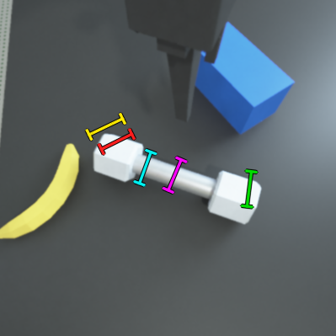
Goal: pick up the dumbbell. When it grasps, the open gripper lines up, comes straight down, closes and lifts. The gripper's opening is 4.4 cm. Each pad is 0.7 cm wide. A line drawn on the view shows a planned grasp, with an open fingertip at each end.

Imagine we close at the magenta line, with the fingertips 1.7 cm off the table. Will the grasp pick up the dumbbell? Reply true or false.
true
